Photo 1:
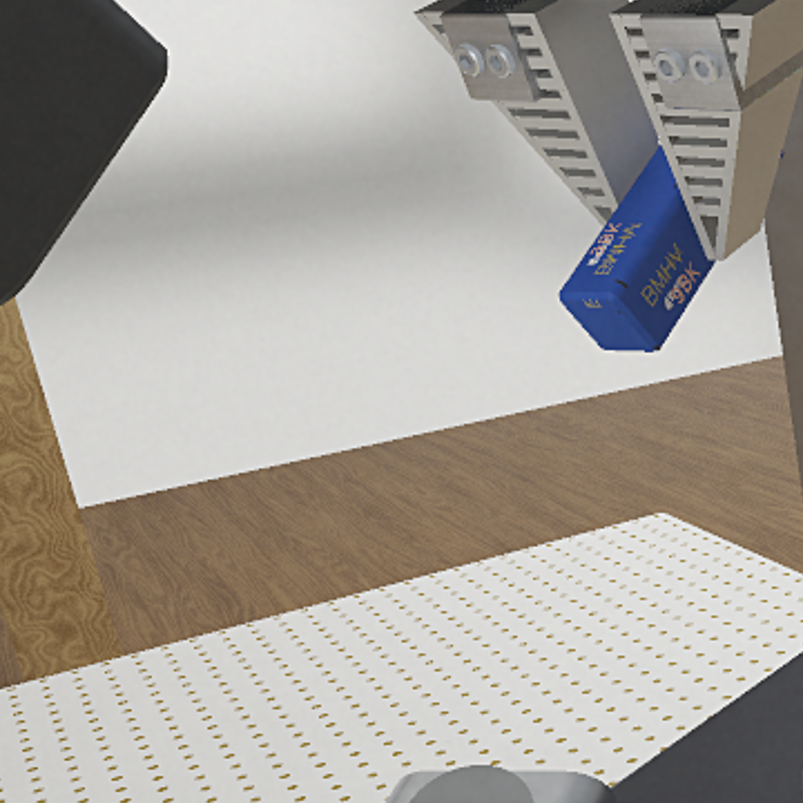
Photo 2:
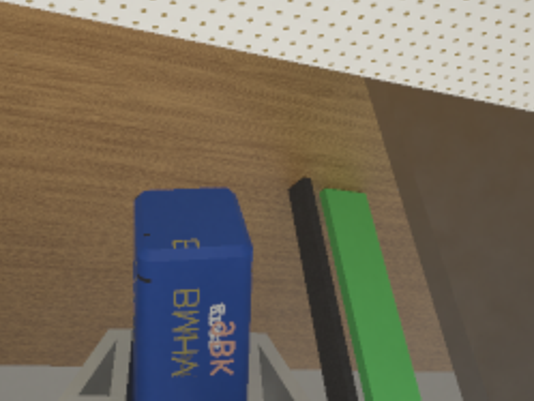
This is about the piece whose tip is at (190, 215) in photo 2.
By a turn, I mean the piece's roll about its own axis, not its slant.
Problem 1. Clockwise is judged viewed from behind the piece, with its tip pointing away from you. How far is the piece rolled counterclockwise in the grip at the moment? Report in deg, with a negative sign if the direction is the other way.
-7
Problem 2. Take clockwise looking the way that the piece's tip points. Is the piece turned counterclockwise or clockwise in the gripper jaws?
clockwise
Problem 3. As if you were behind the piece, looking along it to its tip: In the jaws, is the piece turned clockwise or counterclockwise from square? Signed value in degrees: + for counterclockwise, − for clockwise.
-7
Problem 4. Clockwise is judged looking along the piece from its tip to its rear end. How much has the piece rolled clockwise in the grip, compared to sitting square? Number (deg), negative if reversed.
-7
